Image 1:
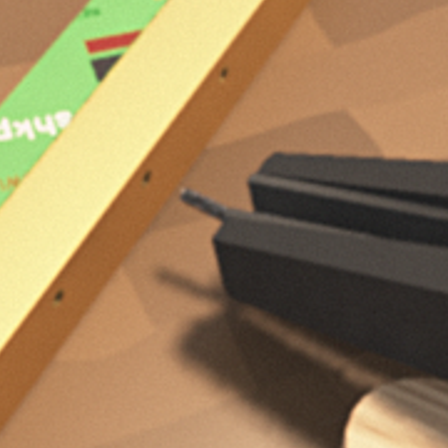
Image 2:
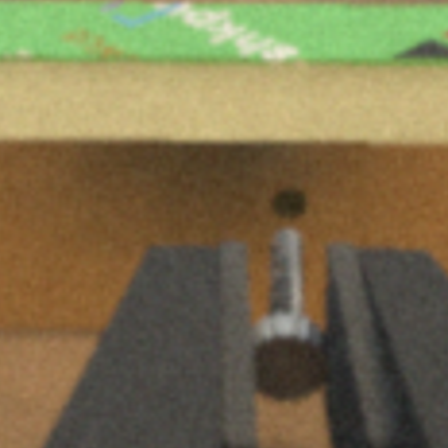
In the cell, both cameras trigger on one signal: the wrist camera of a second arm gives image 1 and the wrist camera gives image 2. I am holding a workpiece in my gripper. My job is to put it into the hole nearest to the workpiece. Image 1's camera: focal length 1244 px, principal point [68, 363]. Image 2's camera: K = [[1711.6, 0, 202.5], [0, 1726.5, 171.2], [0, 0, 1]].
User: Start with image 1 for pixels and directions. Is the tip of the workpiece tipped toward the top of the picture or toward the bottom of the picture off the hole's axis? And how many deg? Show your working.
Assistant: Tip at [183, 194]
10 mm back along its center line: [232, 218]
If it were straight, that would be at [233, 215]
The difference has a component of 2.9 px toward the bottom of the picture
At about 5.73 px/mm, that's 2.9 / 5.73 = 0.5 mm
Its rear end leans asin(0.5 / 10) = 3° that way, so its tip points toward the top of the picture
Answer: up, 3°
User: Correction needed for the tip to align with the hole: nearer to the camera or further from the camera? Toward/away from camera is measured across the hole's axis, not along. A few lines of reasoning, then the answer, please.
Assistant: Image 1: tip at [183, 194], hole at [146, 179]
Image 2: tip at [286, 242], hole at [289, 204]
Let g be the gap along the axis, d the offset away from image 1's camera, and s the offset downward in image 1
s ≈ 0.0 mm
In image 1 it looks 7.2 mm out along the axis: 0.95 g + 0.31 d = 7.2
In image 2 it looks -0.5 mm across the axis (right is positive): 0.55 d - 0.83 s = -0.5
Solving: g = 7.9 mm, d = -0.9 mm
Answer: further
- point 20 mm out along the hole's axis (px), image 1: [245, 220]
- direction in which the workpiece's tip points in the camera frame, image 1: [-0.84, -0.46, 0.30]
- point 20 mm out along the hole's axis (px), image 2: [297, 326]
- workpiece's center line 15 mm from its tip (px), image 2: [286, 345]
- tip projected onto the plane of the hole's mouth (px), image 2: [283, 197]
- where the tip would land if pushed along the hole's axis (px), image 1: [144, 178]
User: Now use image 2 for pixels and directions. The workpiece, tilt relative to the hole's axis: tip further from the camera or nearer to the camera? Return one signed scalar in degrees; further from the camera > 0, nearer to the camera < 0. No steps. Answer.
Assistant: -2
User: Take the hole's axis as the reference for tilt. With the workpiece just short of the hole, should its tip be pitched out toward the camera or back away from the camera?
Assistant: Back away from the camera
